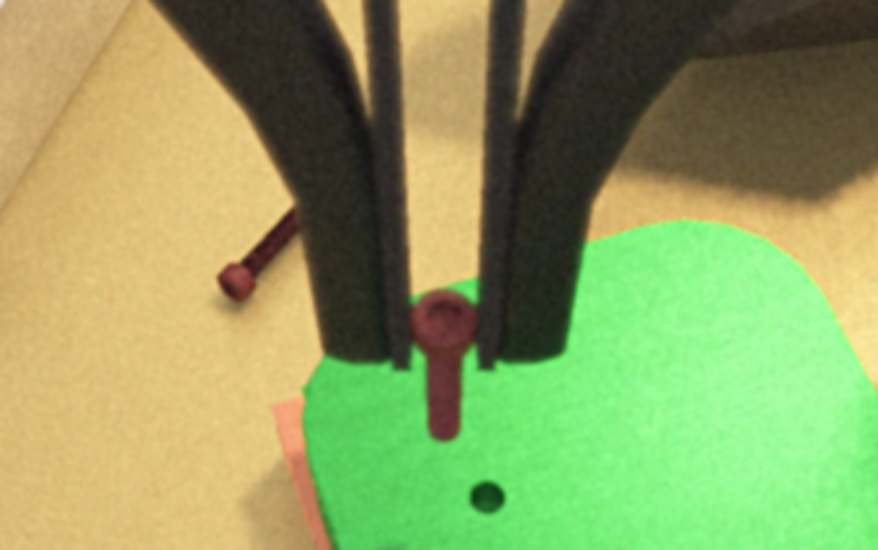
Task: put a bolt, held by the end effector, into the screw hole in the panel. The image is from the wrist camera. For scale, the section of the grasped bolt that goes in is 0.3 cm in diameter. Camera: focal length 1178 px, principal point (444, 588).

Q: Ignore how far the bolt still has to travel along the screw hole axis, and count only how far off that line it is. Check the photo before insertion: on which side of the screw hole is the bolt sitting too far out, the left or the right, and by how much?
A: The left, 4.0 mm
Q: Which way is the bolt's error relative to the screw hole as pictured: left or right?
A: Left
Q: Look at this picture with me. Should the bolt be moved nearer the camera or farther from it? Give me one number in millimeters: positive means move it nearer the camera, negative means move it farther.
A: +0.7 mm
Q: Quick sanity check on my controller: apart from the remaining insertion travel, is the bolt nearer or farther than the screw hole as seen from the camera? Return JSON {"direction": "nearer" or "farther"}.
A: {"direction": "farther"}
